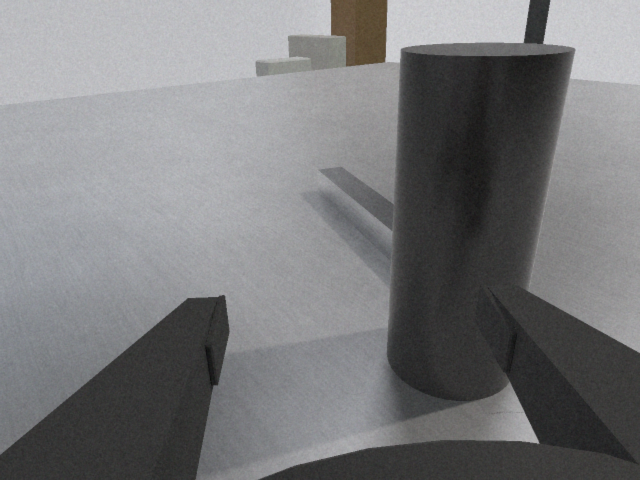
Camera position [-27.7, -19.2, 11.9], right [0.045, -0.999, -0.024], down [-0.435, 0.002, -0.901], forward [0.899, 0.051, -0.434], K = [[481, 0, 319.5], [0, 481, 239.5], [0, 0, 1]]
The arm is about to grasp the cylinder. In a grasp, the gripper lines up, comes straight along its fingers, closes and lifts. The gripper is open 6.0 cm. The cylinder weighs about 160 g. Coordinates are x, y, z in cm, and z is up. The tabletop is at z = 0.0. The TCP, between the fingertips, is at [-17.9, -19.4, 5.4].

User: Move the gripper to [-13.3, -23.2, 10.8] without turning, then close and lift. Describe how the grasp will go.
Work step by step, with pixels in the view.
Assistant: Open fingertips: [380, 50] and [597, 44]
Their height above the table: 10.8 cm
Way in: clear.
The fingers overlap it by 2.1 cm from their tips.
Width at the pads: 4.5 cm
Once gripped, the pads press on it about 5° from head-on.
Weight: about 160 g
Center of mass: [463, 225]
The pads can hold that.
Answer: It's held firmly, and lifts cleanly.

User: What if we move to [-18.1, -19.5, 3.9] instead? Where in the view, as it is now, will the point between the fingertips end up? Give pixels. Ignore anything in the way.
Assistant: [354, 361]

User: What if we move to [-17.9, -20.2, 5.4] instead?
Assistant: [385, 308]

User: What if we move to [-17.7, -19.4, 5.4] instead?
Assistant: [352, 301]

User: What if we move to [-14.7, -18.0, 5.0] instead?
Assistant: [305, 258]
